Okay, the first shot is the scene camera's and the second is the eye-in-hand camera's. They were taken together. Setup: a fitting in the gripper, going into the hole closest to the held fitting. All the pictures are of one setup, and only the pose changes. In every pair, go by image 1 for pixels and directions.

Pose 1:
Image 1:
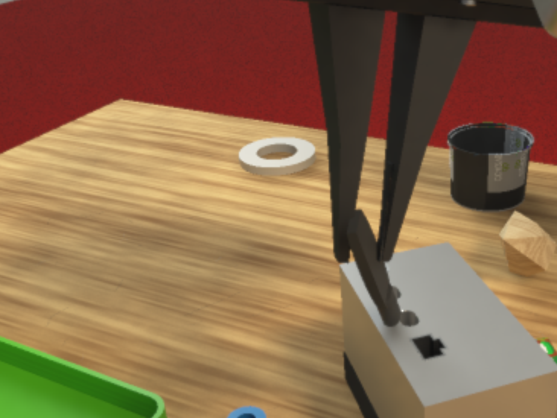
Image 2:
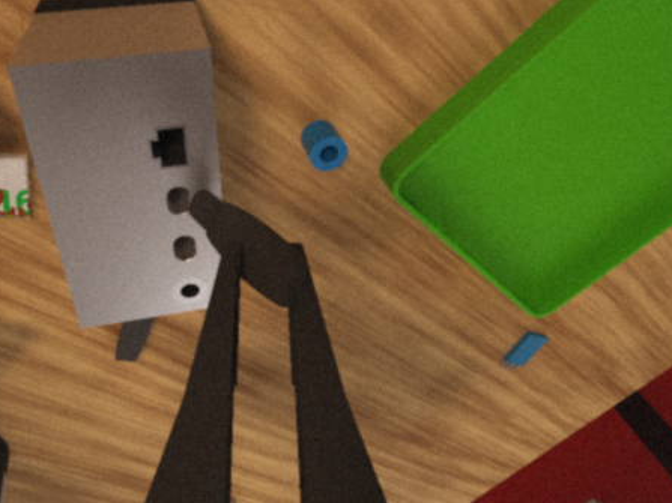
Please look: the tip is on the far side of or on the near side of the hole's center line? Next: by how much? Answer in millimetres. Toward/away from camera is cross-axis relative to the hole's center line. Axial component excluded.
near side, 1 mm
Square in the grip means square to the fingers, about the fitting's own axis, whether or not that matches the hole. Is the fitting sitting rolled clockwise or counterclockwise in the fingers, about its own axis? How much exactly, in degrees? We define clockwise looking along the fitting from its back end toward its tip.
clockwise, 25 deg
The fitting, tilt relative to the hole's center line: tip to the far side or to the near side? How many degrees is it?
far side, 18 deg
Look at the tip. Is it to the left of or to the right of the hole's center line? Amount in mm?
left, 6 mm
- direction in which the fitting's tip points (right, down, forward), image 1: [0.24, 0.67, 0.71]
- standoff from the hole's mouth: 2 mm

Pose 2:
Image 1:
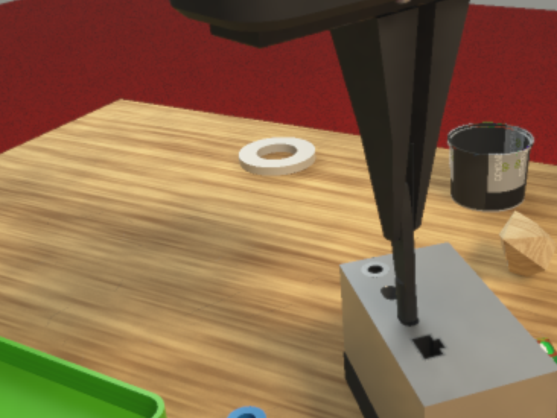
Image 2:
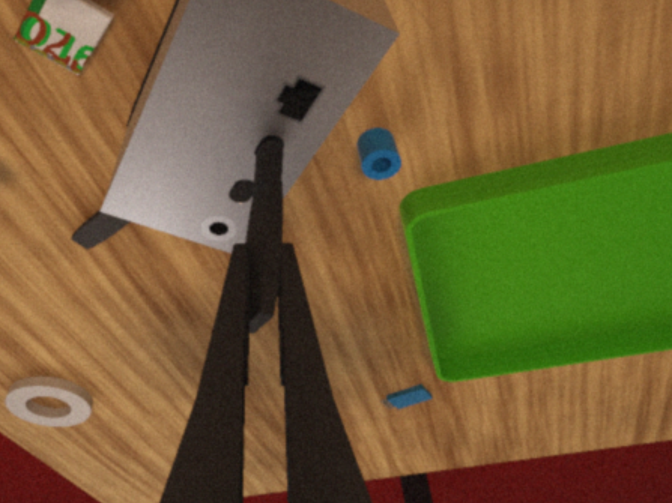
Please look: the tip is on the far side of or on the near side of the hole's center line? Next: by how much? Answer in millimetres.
0 mm
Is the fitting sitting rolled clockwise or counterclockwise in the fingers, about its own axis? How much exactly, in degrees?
clockwise, 26 deg
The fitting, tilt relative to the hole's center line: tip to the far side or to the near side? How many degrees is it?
near side, 8 deg
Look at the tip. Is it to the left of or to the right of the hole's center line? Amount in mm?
0 mm
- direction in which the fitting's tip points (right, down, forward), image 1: [0.07, 0.93, 0.35]
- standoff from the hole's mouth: 1 mm

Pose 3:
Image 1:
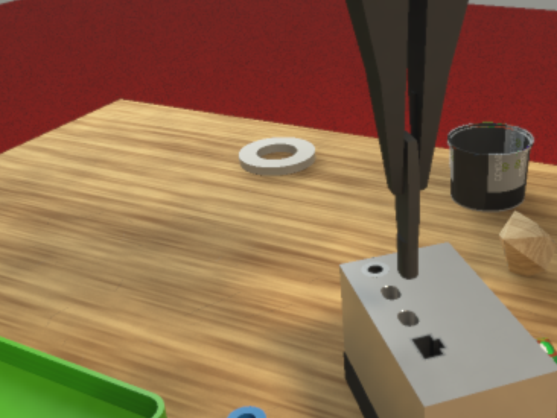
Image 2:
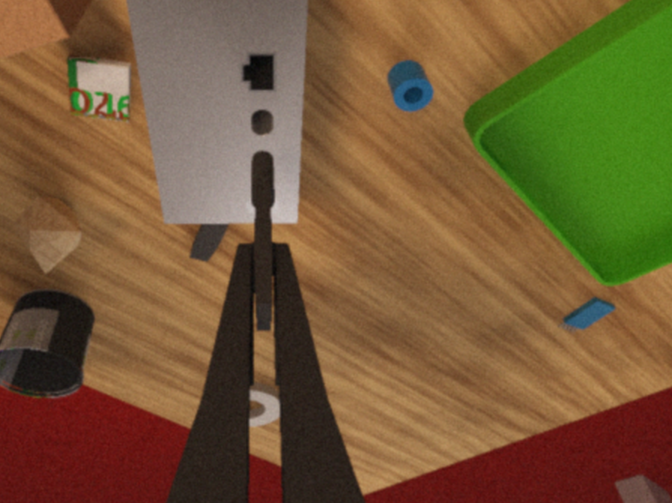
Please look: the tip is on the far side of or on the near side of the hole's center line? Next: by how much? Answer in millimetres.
0 mm
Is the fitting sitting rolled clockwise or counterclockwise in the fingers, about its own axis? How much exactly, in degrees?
0 deg
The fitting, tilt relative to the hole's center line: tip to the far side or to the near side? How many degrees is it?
0 deg
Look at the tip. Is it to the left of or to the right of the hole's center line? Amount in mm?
0 mm
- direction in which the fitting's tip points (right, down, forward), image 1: [0.02, 0.87, 0.48]
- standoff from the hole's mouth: 20 mm
